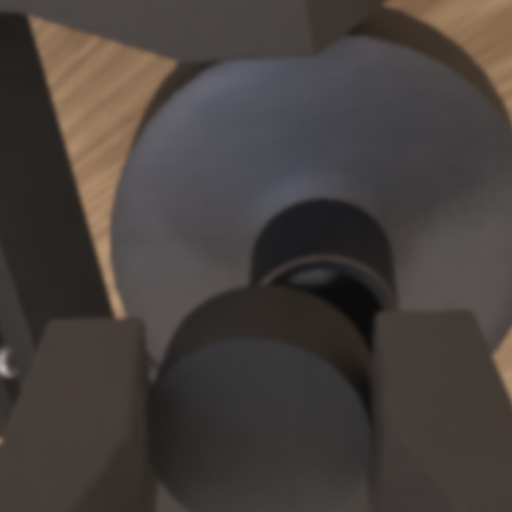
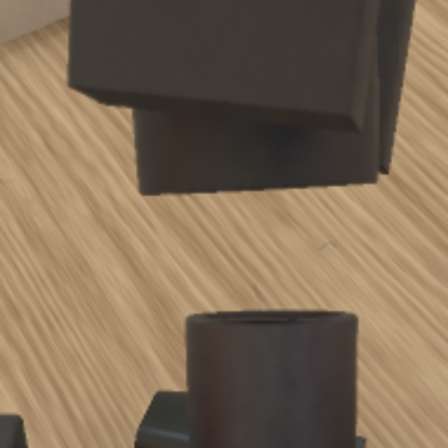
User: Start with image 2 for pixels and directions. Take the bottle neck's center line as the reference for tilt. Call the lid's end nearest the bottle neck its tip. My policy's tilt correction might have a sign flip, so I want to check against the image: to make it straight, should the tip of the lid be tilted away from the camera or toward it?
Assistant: The tip should be tilted toward the camera.
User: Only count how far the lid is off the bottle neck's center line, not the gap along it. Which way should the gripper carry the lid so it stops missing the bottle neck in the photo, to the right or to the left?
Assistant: It should carry it to the right.
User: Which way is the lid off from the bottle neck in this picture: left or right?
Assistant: left
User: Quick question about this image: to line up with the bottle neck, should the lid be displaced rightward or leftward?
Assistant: It should be displaced rightward.
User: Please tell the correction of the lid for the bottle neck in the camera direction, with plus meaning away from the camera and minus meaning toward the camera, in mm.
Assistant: +5.7 mm
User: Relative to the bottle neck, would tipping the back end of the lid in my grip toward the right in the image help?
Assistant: Yes
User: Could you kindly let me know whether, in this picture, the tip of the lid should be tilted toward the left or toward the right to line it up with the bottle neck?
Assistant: The tip should be tilted toward the left.
